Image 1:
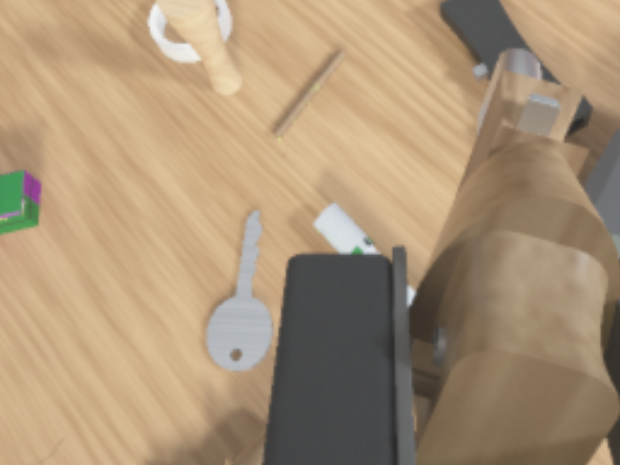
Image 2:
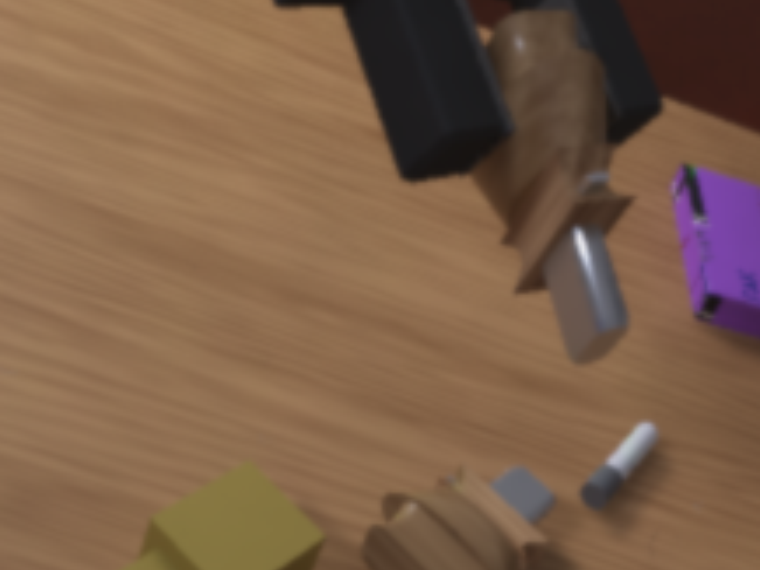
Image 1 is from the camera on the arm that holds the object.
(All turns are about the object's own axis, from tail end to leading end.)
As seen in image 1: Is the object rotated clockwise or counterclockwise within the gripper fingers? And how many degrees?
clockwise, 12°
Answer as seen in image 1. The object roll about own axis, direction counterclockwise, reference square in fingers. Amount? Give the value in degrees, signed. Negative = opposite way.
-12
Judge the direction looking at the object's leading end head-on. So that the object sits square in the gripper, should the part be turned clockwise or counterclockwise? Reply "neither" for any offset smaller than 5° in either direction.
clockwise
